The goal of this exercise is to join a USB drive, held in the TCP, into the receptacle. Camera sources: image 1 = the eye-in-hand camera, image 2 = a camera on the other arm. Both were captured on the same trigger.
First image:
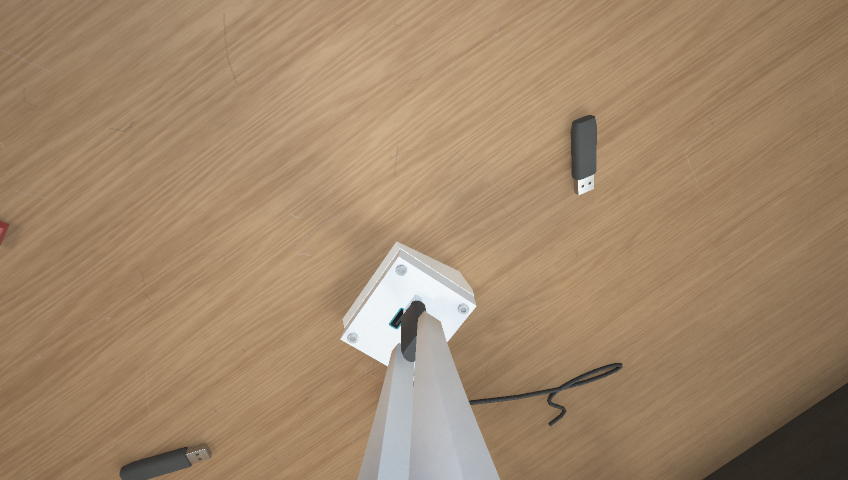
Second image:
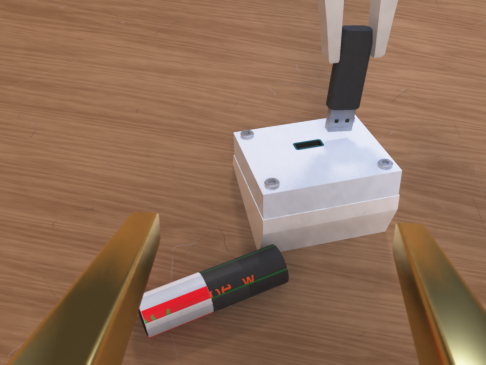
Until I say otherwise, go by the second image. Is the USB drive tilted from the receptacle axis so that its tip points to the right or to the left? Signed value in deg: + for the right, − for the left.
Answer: -6
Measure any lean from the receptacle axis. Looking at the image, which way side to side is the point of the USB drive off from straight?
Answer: Left
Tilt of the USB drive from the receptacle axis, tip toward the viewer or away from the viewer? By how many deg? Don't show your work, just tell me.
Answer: toward, 3°
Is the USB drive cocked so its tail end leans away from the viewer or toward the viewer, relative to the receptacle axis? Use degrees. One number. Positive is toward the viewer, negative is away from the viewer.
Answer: -3
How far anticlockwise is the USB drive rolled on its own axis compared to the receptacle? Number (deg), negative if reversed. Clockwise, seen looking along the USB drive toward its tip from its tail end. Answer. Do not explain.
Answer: -1
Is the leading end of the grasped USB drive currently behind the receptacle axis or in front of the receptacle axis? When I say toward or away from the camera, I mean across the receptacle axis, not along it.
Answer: behind
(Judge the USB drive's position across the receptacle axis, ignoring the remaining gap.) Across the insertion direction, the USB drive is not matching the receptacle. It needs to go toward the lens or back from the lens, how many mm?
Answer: Toward the lens, 5.6 mm.
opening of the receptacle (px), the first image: (399, 318)
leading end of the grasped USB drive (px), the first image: (412, 304)
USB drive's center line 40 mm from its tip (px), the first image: (415, 338)
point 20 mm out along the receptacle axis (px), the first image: (396, 338)
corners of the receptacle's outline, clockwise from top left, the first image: (401, 308), (408, 312), (396, 328), (389, 324)
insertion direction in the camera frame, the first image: [0.00, -0.30, 0.95]
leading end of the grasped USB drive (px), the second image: (338, 129)
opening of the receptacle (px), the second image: (308, 144)
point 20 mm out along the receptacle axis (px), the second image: (309, 106)
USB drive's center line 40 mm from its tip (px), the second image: (353, 47)
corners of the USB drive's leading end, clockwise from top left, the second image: (324, 127), (348, 126), (351, 131), (327, 132)
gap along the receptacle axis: 0.0056 m
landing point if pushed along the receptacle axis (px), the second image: (337, 139)
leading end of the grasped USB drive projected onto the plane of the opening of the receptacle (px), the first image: (412, 299)
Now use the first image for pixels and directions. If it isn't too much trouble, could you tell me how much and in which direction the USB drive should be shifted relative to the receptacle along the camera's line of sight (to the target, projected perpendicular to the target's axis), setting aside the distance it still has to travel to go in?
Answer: 12.9 mm away from the camera
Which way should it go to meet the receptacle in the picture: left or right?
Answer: Left
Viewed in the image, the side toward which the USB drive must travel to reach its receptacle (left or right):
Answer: Left
